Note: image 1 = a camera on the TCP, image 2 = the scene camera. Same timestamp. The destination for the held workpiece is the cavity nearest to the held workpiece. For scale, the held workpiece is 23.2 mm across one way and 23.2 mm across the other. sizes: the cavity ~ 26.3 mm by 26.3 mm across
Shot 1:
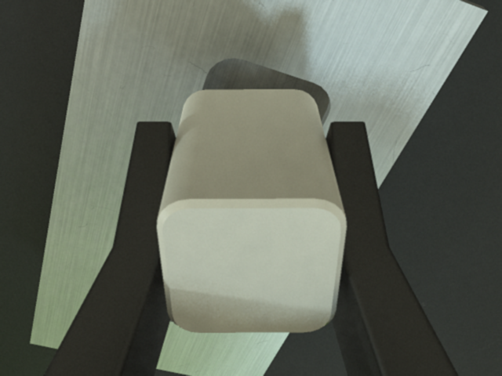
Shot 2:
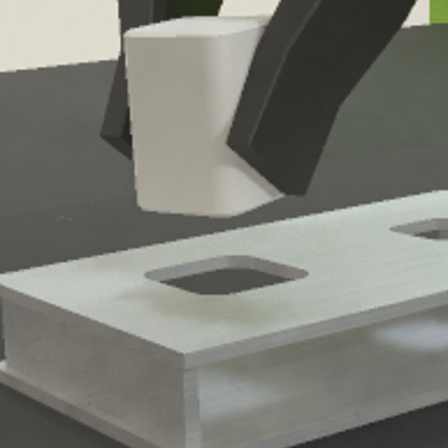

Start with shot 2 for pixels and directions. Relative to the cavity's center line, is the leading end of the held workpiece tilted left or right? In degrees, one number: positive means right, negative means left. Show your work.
Leading end at [214, 200]
30 mm back along its center line: [203, 42]
If it were straight, that would be at [208, 41]
The difference has a component of 5.4 px left
At about 5.43 px/mm, that's 5.4 / 5.43 = 1.0 mm
Its back end leans asin(1.0 / 30) = 2° that way, so its leading end points right
Answer: +2

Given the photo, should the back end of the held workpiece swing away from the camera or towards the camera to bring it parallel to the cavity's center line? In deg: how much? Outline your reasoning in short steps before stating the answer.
If it were straight, the held workpiece would be seen about 79° from end-on
It's seen about 77° from end-on
Its back end leans 79 - 77 = 2° towards the camera, so its leading end points away from the camera
Answer: Away, 2°

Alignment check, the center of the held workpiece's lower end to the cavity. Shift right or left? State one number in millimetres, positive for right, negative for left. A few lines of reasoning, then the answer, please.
Leading end at [214, 200], cavity at [225, 274]
Gap along the axis ≈ 15.5 mm
Pushed straight in, it lands at [217, 280]
Its miss has a component of 8.2 px left
Scale that way ≈ 5.19 px/mm
Offset = 8.2 / 5.19 = 1.6 mm
Answer: +1.6

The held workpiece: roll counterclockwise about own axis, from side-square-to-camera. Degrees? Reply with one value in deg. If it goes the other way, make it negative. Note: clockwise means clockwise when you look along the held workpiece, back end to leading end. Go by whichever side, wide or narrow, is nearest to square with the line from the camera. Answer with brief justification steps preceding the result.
Across its leading end, its midline runs from [168, 196] to [262, 204]
Square to the camera, that would run from [157, 204] to [271, 196]
So it's rolled about 35° clockwise
Answer: -35

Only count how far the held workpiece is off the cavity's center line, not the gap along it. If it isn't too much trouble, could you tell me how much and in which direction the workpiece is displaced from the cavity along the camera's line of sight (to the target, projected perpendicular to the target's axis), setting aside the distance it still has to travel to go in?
4.6 mm toward the camera

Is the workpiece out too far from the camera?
No

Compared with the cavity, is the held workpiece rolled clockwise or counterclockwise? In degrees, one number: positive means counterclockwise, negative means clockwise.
+19

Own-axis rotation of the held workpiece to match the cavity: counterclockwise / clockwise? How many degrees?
Clockwise, 19°
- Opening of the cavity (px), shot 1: [256, 126]
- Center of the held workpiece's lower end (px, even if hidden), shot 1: [250, 147]
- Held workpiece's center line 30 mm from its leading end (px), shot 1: [251, 257]
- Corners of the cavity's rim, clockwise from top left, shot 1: [214, 50], [340, 91], [291, 190], [179, 158]
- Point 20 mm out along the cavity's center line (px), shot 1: [257, 182]
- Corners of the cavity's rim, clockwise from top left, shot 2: [132, 273], [238, 252], [321, 274], [211, 298]
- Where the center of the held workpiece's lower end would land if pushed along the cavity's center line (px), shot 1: [250, 106]
